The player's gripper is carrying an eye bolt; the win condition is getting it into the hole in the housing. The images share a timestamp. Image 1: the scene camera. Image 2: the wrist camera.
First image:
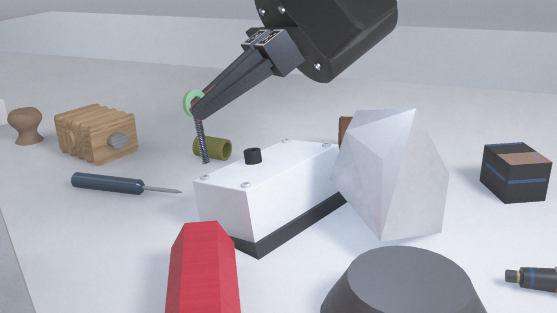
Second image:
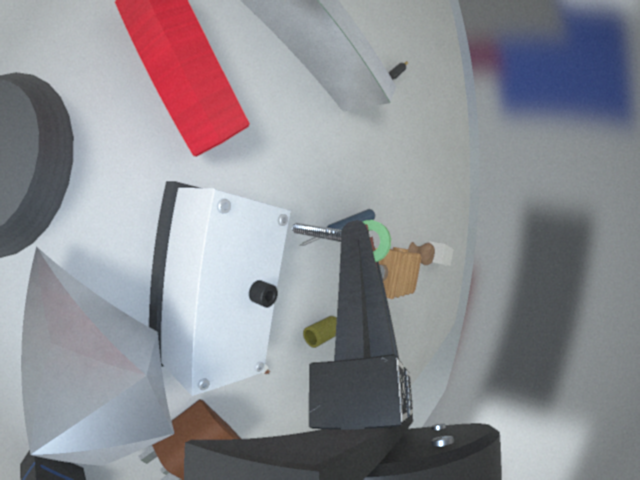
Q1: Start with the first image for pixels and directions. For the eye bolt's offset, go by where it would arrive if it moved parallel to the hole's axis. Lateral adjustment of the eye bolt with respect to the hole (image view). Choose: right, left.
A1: Right
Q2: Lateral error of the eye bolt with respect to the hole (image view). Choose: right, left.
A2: Left
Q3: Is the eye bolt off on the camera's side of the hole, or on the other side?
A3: the camera's side
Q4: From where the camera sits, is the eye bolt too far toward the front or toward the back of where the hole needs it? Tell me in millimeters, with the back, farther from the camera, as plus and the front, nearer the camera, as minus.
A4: -15.0 mm
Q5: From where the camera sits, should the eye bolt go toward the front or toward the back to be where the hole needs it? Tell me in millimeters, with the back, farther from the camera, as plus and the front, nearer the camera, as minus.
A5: +15.0 mm
